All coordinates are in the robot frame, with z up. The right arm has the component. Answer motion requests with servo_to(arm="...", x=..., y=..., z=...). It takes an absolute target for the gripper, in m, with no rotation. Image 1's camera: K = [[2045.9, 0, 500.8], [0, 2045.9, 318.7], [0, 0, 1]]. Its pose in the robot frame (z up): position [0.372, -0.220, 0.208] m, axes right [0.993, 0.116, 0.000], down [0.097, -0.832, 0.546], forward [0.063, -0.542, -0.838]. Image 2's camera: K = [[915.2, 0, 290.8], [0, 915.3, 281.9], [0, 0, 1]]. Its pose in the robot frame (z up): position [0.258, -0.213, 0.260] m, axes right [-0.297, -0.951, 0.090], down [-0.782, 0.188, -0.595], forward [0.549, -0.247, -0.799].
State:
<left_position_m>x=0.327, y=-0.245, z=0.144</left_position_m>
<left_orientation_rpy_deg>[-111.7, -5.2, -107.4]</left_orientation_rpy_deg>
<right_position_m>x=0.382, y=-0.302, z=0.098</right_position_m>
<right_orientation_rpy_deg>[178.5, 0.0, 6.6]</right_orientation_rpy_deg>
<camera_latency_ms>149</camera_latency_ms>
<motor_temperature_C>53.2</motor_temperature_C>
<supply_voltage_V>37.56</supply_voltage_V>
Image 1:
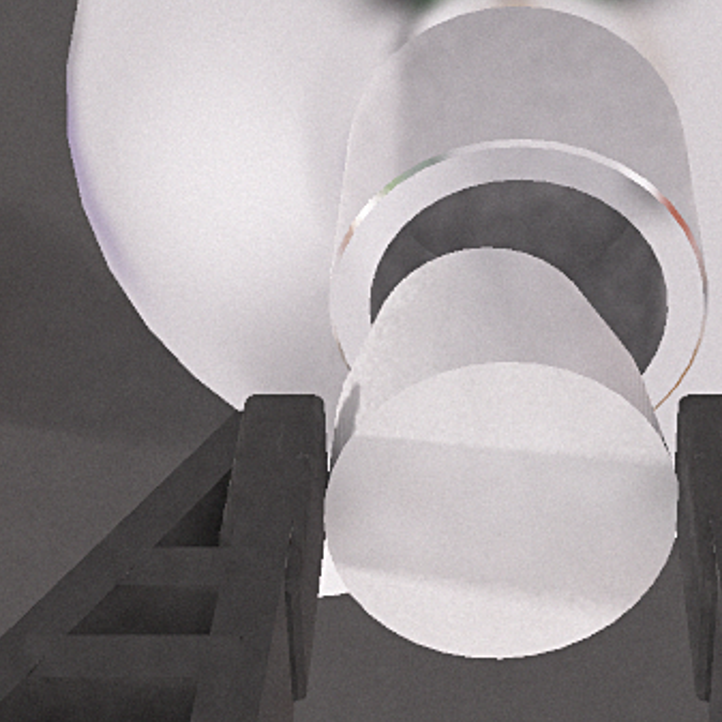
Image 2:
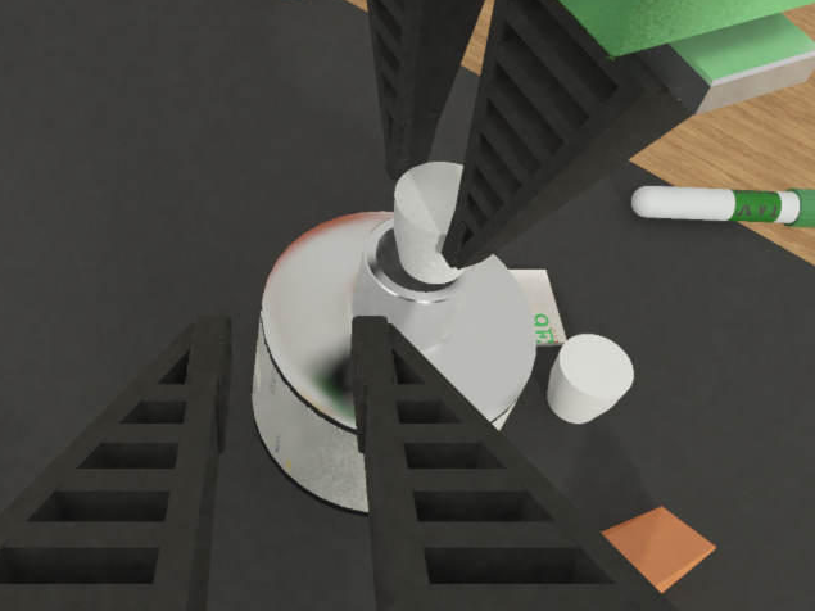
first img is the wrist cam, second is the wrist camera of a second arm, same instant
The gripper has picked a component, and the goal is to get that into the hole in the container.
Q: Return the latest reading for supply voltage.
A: 37.56 V
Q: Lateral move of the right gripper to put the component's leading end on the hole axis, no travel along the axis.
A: servo_to(arm="right", x=0.384, y=-0.299, z=0.098)
